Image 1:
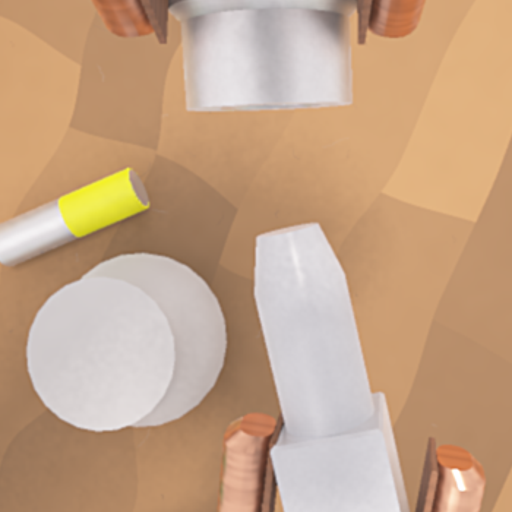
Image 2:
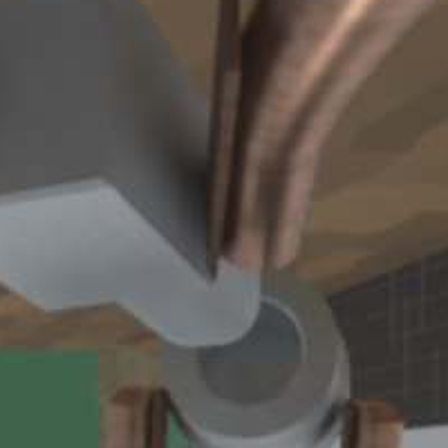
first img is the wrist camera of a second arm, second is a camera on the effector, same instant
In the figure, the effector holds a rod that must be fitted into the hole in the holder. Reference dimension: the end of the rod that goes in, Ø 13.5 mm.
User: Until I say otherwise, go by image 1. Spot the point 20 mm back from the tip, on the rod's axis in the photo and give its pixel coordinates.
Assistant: [317, 361]
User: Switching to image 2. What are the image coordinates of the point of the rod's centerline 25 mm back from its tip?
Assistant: [143, 228]
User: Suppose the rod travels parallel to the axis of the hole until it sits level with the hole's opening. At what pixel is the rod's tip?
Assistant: [235, 350]
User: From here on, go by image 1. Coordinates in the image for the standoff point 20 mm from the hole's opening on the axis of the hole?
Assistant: [276, 246]
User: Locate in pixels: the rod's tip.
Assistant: [287, 230]
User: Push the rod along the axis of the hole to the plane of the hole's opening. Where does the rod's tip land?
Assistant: [281, 106]
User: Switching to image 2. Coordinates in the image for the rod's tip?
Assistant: [220, 305]
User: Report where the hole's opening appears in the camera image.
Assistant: [248, 350]
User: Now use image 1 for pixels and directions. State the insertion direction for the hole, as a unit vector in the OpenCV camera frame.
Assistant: [-0.04, -0.99, -0.15]
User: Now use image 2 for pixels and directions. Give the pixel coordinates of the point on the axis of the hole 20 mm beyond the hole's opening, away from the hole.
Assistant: [233, 298]
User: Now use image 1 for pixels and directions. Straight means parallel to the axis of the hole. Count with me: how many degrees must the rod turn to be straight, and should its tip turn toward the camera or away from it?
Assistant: 3 degrees, toward the camera.
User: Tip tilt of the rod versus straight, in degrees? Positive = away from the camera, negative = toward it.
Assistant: +3°
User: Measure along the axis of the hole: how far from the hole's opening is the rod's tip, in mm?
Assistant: 17.7 mm
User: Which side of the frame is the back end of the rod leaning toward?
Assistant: Right
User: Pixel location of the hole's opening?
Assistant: [270, 106]
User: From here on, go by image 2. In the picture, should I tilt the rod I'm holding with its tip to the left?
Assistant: Yes
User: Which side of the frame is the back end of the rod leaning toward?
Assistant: Left
